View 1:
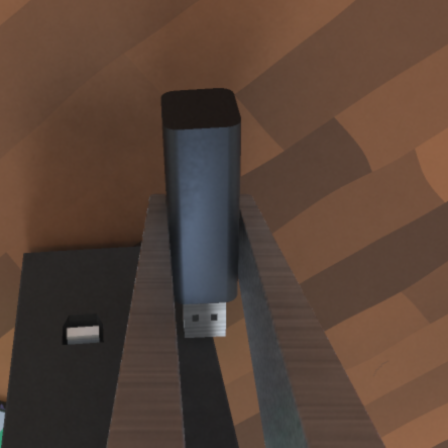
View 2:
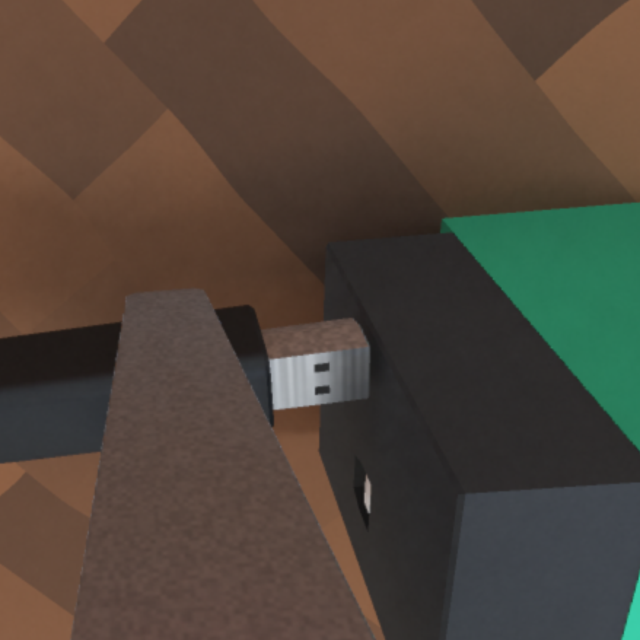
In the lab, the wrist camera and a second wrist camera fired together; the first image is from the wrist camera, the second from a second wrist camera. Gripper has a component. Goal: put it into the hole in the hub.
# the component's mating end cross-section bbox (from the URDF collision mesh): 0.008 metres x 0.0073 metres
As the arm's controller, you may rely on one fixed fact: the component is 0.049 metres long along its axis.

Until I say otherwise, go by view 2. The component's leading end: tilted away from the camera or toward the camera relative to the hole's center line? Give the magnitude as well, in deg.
3° toward
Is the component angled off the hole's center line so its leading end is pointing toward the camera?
yes
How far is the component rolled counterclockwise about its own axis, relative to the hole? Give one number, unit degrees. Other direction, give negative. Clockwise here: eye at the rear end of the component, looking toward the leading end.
-5
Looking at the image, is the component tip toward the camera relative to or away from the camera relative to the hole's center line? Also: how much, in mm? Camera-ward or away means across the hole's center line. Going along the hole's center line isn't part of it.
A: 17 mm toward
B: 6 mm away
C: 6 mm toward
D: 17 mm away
A
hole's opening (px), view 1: [82, 328]
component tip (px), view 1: [203, 323]
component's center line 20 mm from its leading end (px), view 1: [202, 247]
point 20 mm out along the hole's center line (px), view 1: [77, 254]
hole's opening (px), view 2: [361, 490]
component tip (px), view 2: [361, 353]
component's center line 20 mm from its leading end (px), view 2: [198, 374]
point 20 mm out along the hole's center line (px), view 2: [215, 499]
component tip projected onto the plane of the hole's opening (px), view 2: [376, 352]
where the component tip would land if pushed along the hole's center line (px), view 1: [203, 329]
